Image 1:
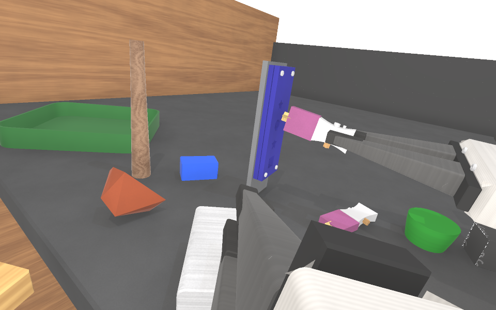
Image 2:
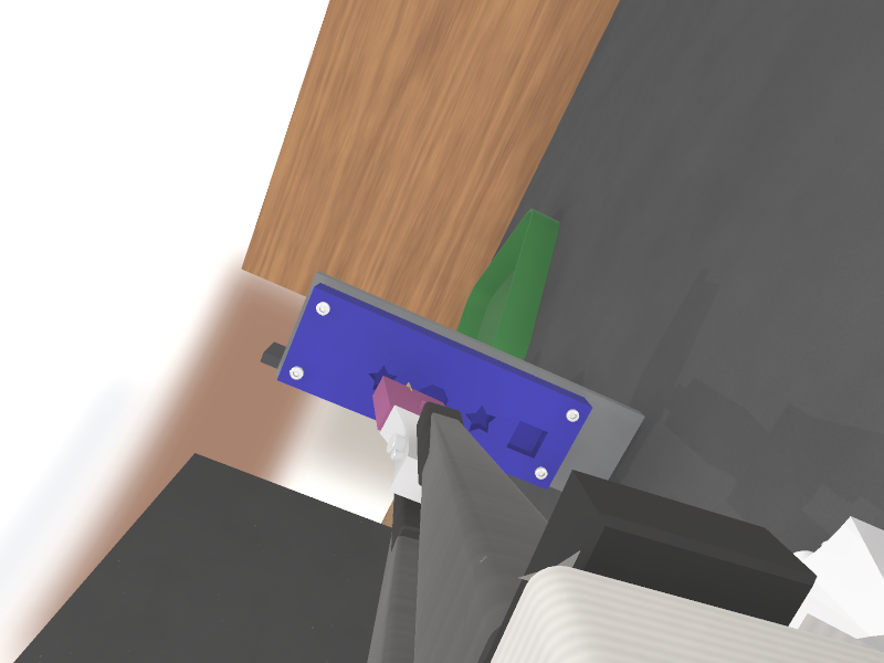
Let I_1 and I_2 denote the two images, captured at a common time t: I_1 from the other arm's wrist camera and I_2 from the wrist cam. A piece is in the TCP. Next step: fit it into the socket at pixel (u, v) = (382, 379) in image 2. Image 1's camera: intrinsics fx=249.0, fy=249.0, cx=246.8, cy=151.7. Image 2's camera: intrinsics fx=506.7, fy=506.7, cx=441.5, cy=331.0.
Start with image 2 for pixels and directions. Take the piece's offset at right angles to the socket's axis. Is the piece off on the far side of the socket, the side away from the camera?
Yes

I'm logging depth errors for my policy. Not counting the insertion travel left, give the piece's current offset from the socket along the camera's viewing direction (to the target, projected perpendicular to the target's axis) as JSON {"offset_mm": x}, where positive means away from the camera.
{"offset_mm": 2}

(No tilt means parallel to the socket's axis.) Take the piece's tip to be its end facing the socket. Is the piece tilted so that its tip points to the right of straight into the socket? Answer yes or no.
no

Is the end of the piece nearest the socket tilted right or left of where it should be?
left

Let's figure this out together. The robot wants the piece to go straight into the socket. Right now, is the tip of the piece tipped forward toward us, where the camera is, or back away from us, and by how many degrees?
Back away from us, 2 degrees.

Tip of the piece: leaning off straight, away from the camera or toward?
Away

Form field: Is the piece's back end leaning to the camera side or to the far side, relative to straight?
The back end leans 2° to the camera side.

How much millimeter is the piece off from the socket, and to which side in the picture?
9 mm to the right
